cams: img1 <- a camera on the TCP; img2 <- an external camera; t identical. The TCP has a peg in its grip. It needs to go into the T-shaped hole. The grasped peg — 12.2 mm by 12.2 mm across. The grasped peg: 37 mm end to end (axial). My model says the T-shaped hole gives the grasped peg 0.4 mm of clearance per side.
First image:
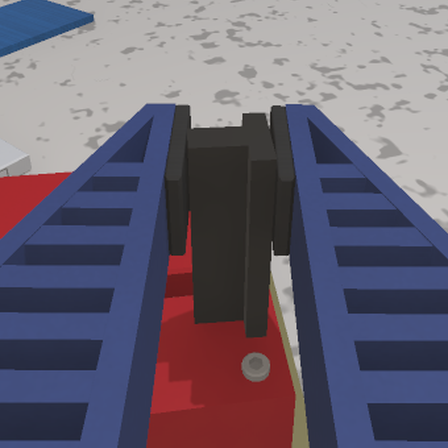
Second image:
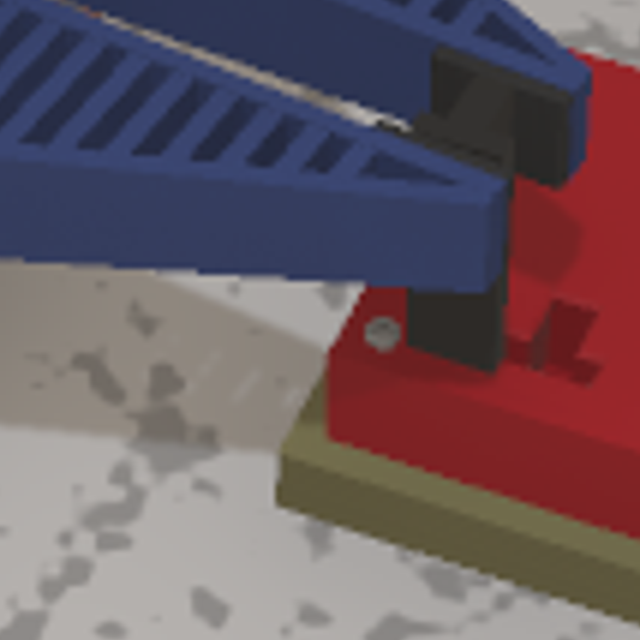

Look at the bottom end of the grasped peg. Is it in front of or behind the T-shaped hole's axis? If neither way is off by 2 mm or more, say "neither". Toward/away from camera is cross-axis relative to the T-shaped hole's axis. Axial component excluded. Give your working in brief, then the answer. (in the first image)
The first image: lower end at x=228, y=309, T-shaped hole at x=190, y=281
The second image: lower end at x=468, y=329, T-shaped hole at x=558, y=334
Let g be the gap along the axis, d the offset away from the first image's camera, and s the offset to the right in the first image
s ≈ 6.9 mm
In the first image it looks -5.3 mm out along the axis: 0.7 g + 0.72 d - 0.03 s = -5.3
In the second image it looks -11.5 mm across the axis (right is positive): 0.94 d - 0.33 s = -11.5
Solving: g = 2.8 mm, d = -9.8 mm
Answer: in front
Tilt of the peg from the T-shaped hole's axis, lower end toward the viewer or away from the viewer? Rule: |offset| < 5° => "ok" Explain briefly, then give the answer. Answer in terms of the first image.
If it were straight, the peg would be seen about 42° from end-on
It's seen about 39° from end-on
Its back end leans 42 - 39 = 3° toward the viewer, so its lower end points away from the viewer
Answer: ok
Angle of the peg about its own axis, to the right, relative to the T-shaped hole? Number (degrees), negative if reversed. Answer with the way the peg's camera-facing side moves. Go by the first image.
-3
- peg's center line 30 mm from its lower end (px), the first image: x=229, y=176
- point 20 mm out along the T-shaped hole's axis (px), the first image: x=186, y=199
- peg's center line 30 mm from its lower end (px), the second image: x=473, y=157
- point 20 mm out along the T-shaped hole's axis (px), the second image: x=571, y=224
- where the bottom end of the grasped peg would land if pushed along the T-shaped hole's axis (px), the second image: x=467, y=343
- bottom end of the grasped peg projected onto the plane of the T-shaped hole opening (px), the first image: x=228, y=320
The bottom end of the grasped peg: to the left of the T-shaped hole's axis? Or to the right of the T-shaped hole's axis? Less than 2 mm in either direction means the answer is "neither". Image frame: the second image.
left
